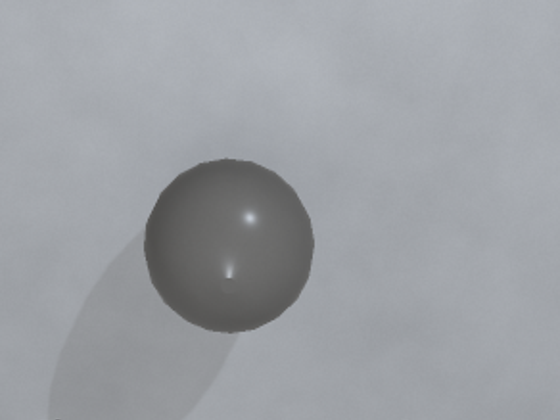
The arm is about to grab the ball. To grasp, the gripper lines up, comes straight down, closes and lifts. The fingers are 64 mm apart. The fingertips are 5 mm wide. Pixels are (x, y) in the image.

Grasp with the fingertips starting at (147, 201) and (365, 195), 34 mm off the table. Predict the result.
A finger catches its edge, and pushes it aside.
